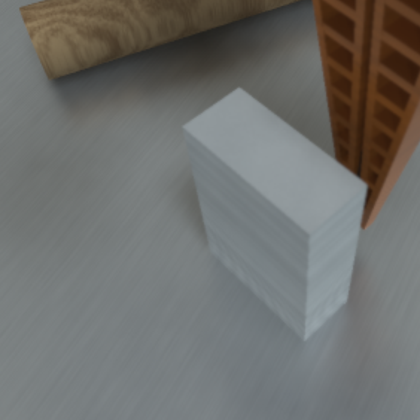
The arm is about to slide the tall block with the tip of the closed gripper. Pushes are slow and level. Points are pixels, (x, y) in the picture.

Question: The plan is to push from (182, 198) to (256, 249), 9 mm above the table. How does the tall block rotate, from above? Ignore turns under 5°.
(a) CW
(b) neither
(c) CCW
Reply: b
